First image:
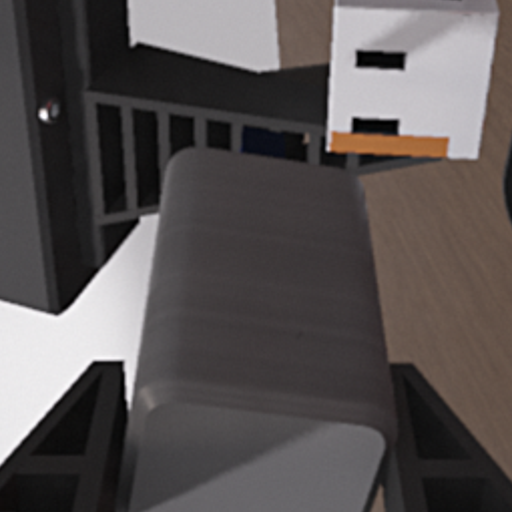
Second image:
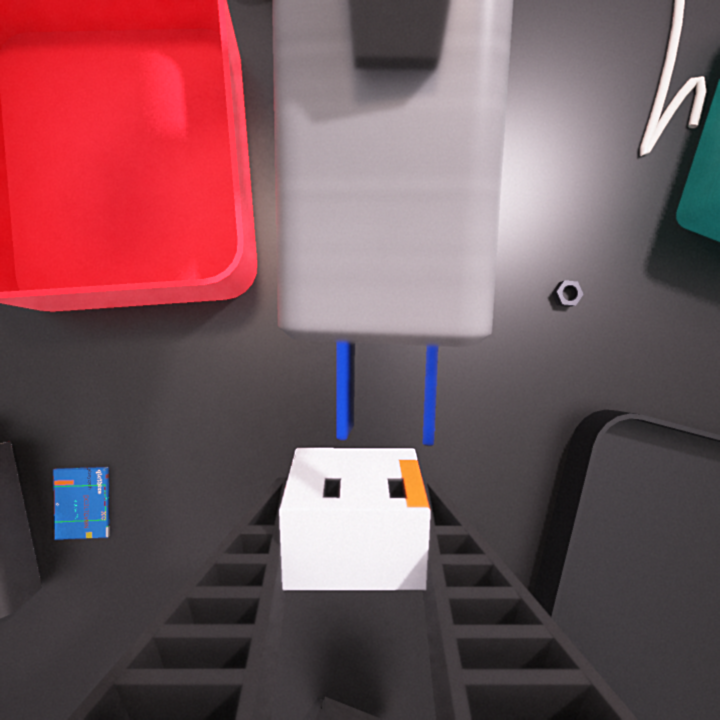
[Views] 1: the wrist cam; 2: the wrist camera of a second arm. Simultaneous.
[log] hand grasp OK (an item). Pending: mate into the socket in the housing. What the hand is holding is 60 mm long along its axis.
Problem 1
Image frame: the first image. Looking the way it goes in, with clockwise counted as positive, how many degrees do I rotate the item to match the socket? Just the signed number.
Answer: -9
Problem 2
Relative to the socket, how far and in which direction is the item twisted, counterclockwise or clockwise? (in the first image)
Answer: It's twisted 9° clockwise.
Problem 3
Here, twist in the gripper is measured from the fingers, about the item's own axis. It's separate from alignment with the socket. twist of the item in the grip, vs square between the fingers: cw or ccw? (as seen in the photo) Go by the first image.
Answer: cw
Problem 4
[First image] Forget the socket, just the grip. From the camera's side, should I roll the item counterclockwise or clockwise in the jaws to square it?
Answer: counterclockwise
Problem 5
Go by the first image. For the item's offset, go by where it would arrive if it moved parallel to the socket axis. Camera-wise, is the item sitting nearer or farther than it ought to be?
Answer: farther
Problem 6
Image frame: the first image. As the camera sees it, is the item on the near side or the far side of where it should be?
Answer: the far side
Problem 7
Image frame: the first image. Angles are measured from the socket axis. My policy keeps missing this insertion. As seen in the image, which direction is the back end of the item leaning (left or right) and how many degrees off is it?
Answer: Right, 4 degrees
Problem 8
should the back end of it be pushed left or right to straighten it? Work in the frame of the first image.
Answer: left
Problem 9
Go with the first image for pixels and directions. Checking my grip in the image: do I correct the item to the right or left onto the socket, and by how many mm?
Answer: Right, 18.9 mm
